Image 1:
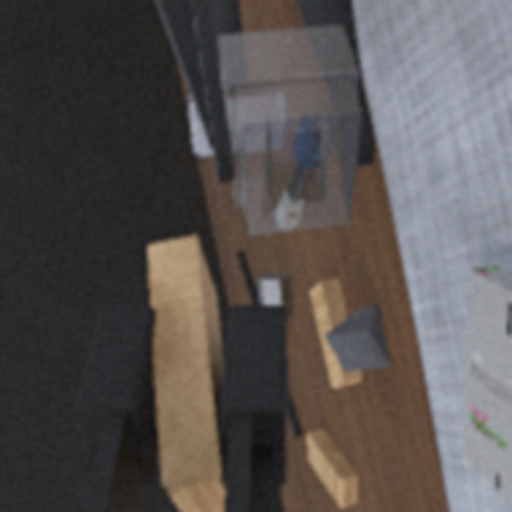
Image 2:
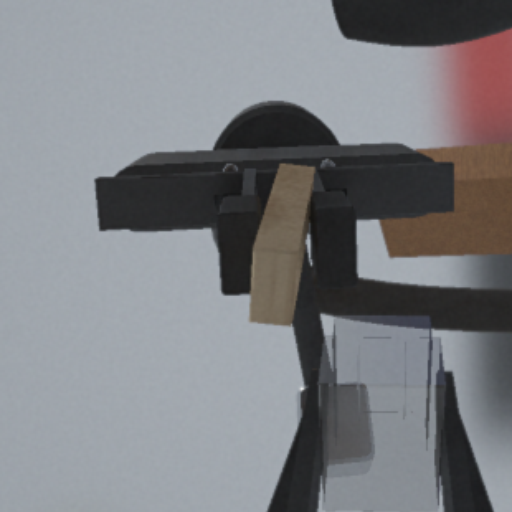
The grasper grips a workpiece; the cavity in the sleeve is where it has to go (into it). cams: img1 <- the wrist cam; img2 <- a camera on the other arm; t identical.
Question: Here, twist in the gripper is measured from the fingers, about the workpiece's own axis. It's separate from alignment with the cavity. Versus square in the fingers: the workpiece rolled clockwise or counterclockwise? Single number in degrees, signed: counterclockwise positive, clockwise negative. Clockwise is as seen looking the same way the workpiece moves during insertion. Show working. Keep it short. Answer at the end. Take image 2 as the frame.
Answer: Across its tip, its midline runs from (253, 287) to (291, 291)
Square in the fingers, that would run from (253, 289) to (291, 289)
So it's rolled about 6° counterclockwise
So: +6

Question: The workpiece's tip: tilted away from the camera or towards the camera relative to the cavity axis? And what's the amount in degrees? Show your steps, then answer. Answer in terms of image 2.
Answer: Tip at (272, 289)
30 mm back along its center line: (287, 227)
If it were straight, that would be at (290, 223)
The difference has a component of 3.7 px away from the camera
At about 3.51 px/mm, that's 3.7 / 3.51 = 1.1 mm
Its back end leans asin(1.1 / 30) = 2° that way, so its tip points towards the camera
So: 2° towards

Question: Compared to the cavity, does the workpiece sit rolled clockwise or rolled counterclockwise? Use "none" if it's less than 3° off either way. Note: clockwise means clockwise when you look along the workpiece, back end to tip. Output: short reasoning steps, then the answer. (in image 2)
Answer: Across its tip, its midline runs from (253, 287) to (291, 291)
Matched to the cavity, that would run from (253, 289) to (291, 289)
So it's rolled about 7° counterclockwise
So: Counterclockwise

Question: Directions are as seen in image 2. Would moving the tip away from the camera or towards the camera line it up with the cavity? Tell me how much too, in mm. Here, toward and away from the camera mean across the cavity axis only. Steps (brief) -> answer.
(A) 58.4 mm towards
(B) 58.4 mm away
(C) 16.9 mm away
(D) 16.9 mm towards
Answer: Tip at (272, 289), cavity at (382, 371)
Gap along the axis ≈ 1.6 mm
Pushed straight in, it lands at (271, 293)
Its miss has a component of 64.2 px towards the camera
Scale that way ≈ 3.79 px/mm
Offset = 64.2 / 3.79 = 16.9 mm
So: C

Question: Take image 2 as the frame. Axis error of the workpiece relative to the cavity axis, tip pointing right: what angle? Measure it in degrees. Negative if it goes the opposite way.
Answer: +1

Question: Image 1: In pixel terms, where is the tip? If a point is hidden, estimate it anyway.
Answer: (183, 268)

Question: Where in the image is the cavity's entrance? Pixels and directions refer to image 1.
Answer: (300, 178)

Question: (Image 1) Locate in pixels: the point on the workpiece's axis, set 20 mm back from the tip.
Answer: (190, 352)

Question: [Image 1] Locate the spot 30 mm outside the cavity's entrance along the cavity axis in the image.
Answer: (333, 314)

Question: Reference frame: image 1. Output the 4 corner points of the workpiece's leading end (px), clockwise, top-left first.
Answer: (152, 244), (194, 235), (212, 290), (173, 297)

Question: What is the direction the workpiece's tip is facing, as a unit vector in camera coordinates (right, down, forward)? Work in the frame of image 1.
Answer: [-0.15, -0.85, 0.51]

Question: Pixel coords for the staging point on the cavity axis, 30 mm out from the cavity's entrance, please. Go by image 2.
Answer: (382, 296)

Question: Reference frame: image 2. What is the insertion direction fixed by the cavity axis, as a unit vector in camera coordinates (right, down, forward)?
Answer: [-0.03, 0.43, -0.90]

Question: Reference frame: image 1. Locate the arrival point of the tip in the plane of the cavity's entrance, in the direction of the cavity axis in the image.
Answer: (182, 262)
